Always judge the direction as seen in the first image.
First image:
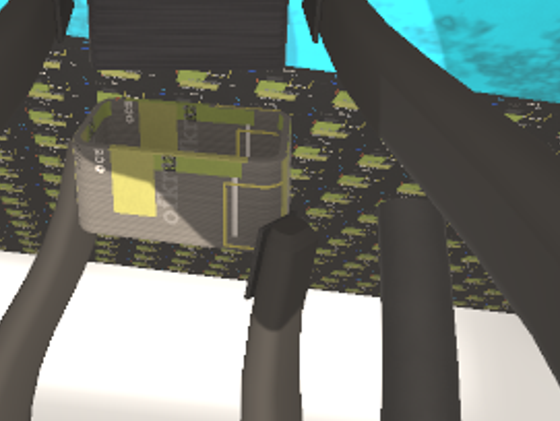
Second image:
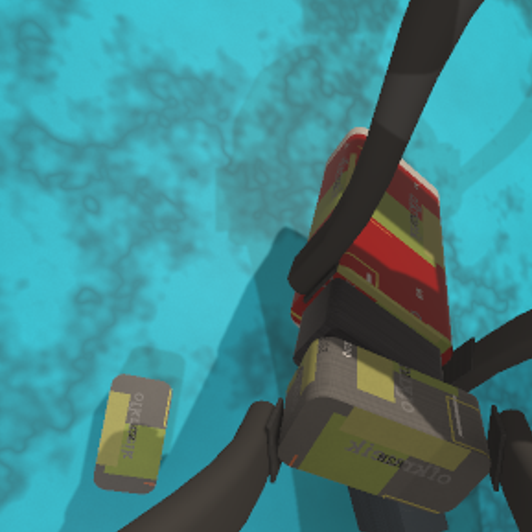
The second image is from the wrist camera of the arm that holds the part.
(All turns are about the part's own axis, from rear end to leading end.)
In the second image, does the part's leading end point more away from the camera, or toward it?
Away
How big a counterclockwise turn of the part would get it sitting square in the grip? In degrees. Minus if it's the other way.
-27
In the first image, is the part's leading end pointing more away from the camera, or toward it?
Toward
